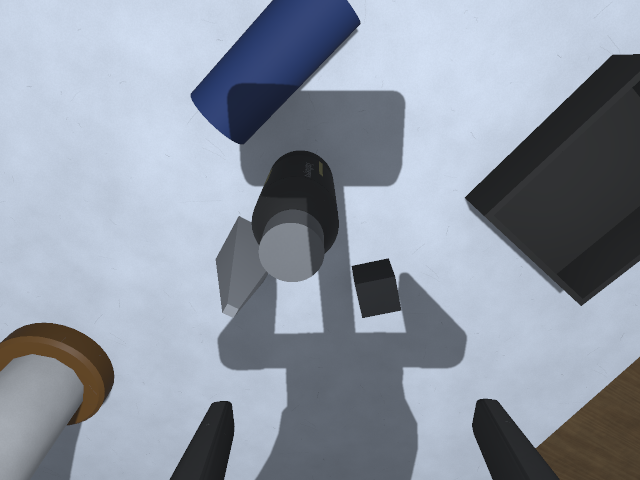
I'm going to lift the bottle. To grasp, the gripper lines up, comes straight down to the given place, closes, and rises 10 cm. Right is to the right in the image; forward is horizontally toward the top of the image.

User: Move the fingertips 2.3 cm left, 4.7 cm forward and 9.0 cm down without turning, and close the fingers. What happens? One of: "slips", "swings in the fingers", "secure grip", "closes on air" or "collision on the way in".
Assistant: closes on air

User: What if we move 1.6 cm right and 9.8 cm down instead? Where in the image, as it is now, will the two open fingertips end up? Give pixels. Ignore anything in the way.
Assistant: (300, 264) and (439, 263)

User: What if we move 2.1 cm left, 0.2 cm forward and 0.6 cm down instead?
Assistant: (169, 394) and (400, 392)

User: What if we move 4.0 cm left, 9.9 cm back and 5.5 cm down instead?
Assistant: (191, 475) and (329, 474)

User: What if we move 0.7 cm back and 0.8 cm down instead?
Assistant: (239, 413) and (462, 411)

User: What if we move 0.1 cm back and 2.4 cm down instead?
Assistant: (246, 362) and (449, 360)

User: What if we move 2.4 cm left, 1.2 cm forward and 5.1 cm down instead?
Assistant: (194, 290) and (373, 289)

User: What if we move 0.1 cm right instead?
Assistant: (237, 415) and (478, 413)

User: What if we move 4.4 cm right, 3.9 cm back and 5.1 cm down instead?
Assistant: (361, 390) and (520, 388)
